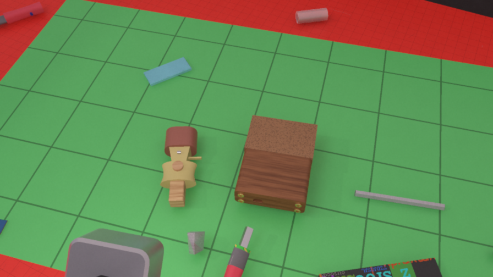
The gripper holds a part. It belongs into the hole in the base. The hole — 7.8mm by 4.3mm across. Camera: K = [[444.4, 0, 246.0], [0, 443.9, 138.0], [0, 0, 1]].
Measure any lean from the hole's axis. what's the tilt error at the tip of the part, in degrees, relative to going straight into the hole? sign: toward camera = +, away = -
+8°
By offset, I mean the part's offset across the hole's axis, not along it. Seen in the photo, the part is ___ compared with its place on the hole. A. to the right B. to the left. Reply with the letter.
B
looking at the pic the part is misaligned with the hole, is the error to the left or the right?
to the left
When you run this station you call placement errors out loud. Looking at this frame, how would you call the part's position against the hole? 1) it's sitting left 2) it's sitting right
1
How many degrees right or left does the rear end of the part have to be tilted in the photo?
7° right.
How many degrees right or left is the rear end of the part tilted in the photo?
7° left.
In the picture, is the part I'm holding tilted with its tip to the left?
No
